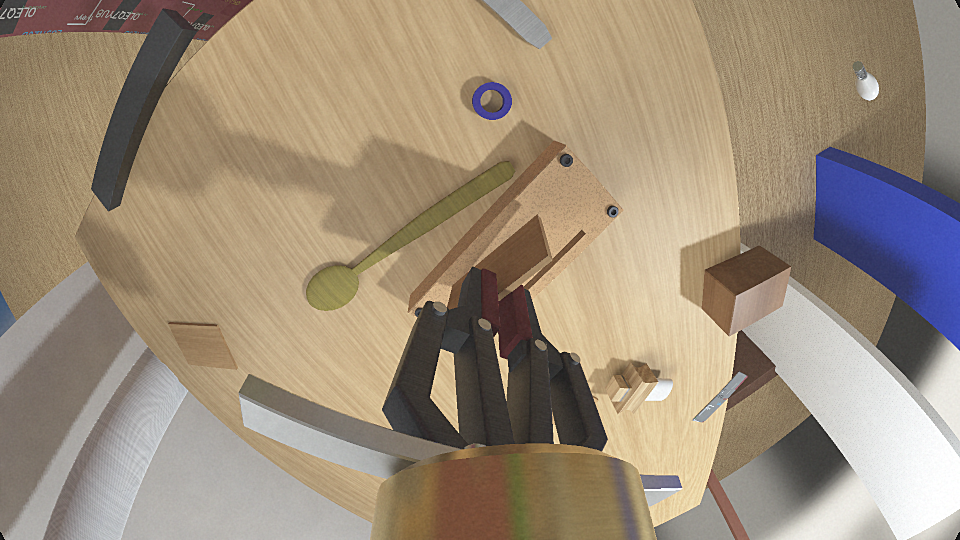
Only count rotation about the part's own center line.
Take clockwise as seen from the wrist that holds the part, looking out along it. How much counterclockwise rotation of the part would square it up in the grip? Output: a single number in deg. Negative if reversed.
18
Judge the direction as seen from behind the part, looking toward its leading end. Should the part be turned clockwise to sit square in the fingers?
No
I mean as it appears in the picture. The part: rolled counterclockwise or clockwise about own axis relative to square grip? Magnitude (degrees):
18° clockwise
